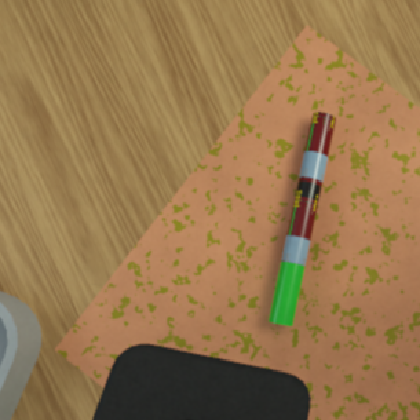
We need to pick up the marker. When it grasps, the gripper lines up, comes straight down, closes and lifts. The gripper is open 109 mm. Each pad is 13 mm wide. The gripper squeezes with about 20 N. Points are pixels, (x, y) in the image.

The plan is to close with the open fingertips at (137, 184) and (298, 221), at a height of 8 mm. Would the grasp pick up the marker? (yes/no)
no
